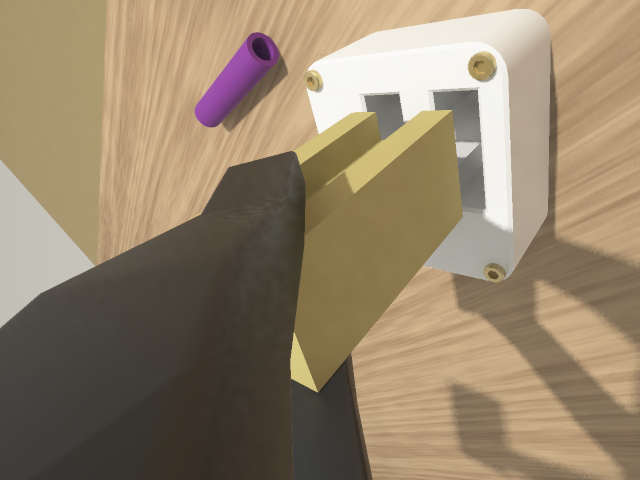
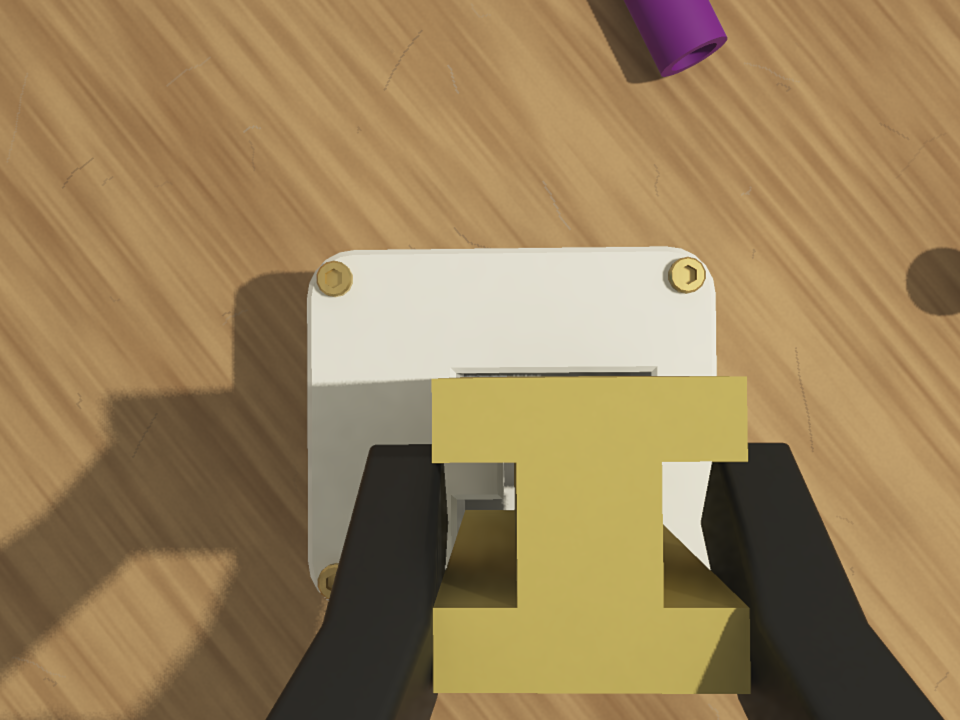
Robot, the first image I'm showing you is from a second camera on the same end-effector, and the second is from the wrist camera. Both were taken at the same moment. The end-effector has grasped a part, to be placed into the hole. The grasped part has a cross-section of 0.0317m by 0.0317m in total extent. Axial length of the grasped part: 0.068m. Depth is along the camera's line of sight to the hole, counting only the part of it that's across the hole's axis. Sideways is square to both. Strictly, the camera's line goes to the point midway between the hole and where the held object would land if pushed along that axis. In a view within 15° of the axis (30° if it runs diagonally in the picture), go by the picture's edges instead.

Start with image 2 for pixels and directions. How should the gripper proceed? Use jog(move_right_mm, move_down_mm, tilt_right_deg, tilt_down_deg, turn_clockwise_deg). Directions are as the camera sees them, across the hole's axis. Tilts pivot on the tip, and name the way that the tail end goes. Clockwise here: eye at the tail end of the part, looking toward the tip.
jog(0.0, 1.3, 0, 0, 0)
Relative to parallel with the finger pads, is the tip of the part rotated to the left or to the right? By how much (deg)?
0 deg
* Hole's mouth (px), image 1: (422, 153)
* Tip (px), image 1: (406, 163)
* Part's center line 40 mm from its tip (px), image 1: (323, 237)
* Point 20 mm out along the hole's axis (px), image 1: (387, 184)
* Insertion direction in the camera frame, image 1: [0.61, -0.54, 0.57]
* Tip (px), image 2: (556, 467)
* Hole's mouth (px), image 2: (554, 470)
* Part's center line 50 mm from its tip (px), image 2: (576, 509)
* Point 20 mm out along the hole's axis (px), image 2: (560, 483)
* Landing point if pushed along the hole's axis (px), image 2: (554, 463)
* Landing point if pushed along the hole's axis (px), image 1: (418, 153)
